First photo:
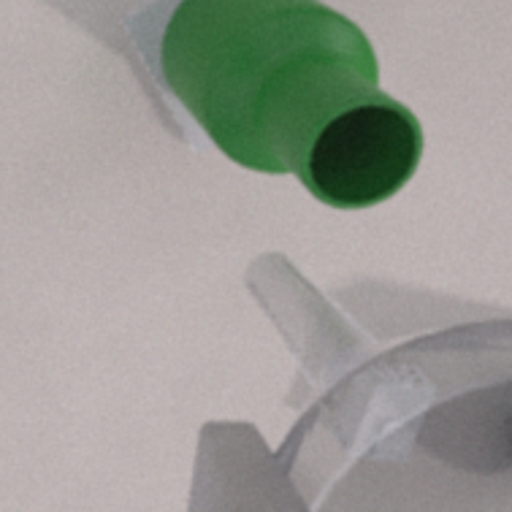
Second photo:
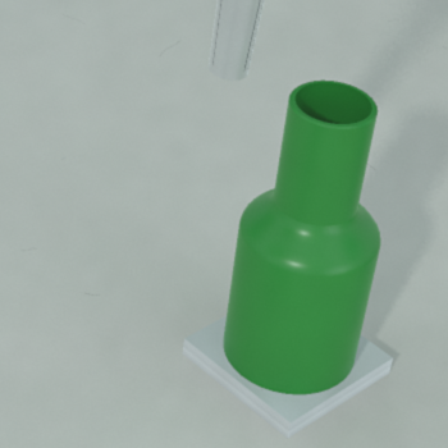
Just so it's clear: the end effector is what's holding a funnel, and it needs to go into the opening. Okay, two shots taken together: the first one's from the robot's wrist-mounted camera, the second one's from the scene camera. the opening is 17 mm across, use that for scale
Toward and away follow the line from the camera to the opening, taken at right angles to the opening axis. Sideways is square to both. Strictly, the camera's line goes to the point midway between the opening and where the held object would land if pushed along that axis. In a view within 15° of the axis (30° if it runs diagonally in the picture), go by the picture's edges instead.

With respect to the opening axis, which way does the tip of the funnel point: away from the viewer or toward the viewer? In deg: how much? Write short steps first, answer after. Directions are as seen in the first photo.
If it were straight, the funnel would be seen about 33° from end-on
It's seen about 31° from end-on
Its tail end leans 33 - 31 = 2° toward the viewer, so its tip points away from the viewer
=> Away, 2°
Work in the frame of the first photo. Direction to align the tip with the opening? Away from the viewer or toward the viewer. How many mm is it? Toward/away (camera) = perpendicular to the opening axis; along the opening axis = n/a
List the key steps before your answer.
The first photo: tip at (270, 275), opening at (362, 155)
The second photo: tip at (228, 69), opening at (333, 102)
Let g be the gap along the axis, d the offset away from the first photo's camera, and s the offset to the right in the first photo
s ≈ -23.6 mm
In the first photo it looks 3.7 mm out along the axis: 0.51 g + 0.85 d + 0.11 s = 3.7
In the second photo it looks 3.2 mm out along the axis: 0.86 g - 0.46 d - 0.22 s = 3.2
Solving: g = 1.2 mm, d = 6.7 mm
=> Toward, 6.7 mm
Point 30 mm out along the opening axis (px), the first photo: (450, 230)
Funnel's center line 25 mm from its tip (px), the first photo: (327, 343)
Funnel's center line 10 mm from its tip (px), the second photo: (235, 29)
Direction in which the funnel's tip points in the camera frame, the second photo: [-0.16, 0.75, 0.64]
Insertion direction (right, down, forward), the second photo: [-0.11, 0.76, 0.64]
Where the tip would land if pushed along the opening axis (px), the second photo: (227, 74)
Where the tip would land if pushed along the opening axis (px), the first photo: (267, 272)
